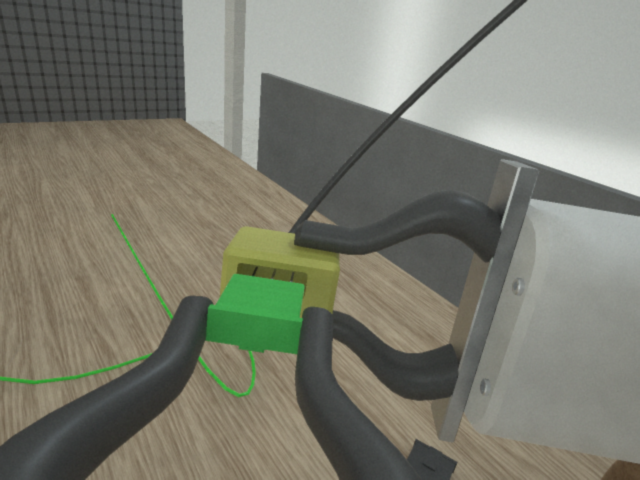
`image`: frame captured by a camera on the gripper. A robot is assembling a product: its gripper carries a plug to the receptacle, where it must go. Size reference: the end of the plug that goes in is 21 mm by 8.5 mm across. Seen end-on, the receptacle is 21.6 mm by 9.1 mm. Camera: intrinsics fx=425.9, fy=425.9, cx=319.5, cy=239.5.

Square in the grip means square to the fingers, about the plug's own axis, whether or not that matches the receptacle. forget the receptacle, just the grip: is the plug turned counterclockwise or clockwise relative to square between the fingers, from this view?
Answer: clockwise
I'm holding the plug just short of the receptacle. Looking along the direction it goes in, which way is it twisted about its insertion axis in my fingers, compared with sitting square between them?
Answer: Clockwise
